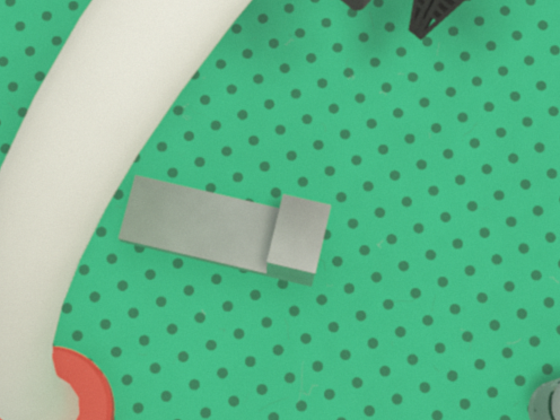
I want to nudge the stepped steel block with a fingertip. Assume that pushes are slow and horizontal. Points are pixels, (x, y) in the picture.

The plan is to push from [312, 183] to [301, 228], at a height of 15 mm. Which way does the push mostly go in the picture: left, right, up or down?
down

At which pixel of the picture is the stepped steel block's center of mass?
[257, 235]

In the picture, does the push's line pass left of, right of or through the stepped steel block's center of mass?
Right of it

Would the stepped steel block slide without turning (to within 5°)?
No.
